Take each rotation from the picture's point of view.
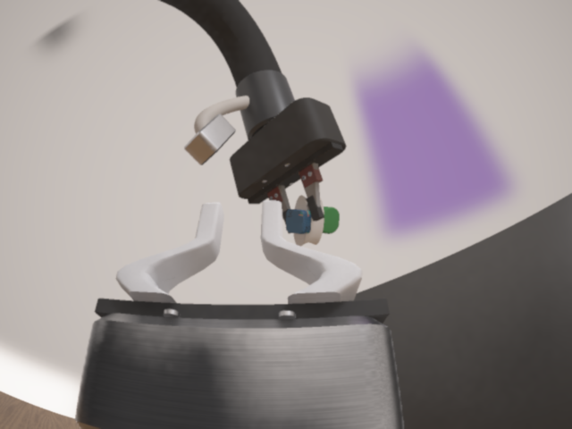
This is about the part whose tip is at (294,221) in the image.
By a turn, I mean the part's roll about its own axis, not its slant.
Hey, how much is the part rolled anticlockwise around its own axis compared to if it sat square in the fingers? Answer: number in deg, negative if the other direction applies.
-26.6
